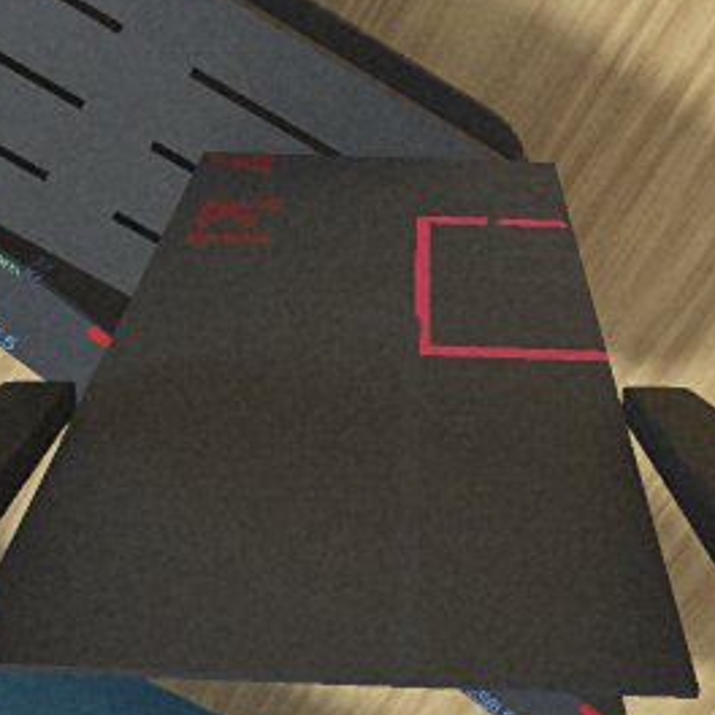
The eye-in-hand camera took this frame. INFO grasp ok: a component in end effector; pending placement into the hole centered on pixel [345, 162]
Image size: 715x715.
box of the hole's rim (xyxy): [192, 68, 492, 251]

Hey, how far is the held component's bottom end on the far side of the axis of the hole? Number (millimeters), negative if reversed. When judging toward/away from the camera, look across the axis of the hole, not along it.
-2.6

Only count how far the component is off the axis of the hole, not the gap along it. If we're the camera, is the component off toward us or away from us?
toward us
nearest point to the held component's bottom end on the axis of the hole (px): (344, 166)

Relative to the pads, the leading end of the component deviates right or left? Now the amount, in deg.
right, 3°
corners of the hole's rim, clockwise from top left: (197, 68), (492, 242), (486, 251), (192, 78)
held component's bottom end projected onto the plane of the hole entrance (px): (379, 155)

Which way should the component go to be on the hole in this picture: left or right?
left

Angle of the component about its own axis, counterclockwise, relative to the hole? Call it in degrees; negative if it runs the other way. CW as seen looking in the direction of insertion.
30

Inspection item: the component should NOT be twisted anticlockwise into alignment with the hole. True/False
True
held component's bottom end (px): (378, 159)

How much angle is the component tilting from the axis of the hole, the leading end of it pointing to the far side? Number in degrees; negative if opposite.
-9

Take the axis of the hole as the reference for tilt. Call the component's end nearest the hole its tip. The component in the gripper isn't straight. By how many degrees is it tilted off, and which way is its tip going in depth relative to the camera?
9°, tip toward the camera
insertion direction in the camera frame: [0.04, -0.30, 0.95]
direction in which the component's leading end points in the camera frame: [0.03, -0.46, 0.89]
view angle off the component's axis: 26°
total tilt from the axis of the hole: 10°
